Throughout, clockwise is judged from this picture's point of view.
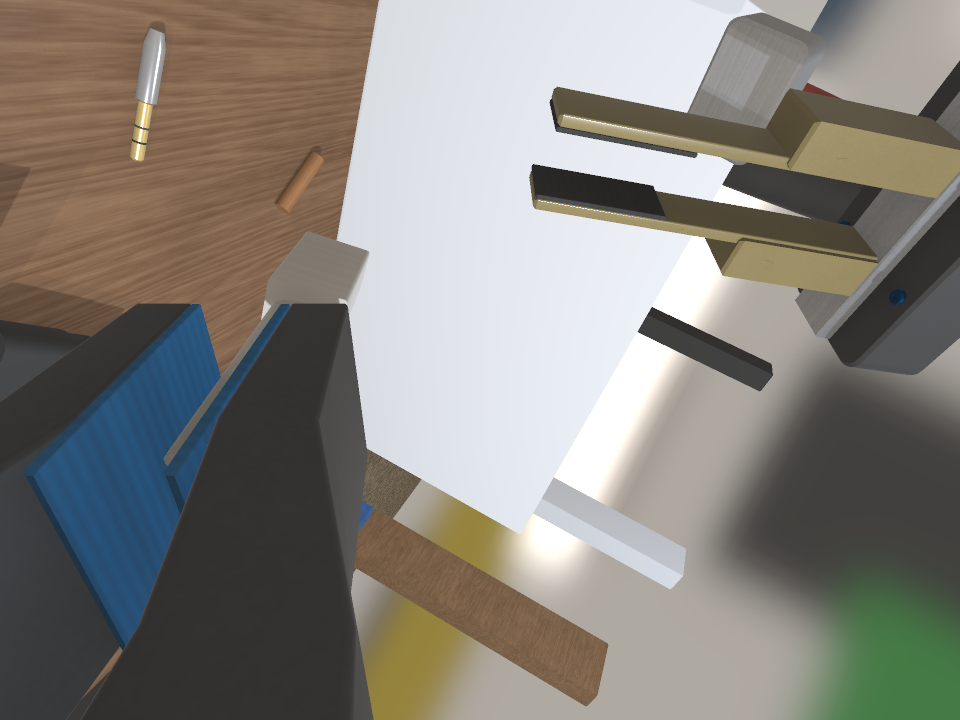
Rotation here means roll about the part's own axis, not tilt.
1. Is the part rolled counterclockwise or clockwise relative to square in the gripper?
Clockwise

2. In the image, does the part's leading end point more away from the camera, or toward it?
Away

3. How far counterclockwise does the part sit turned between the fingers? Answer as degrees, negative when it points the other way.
-20
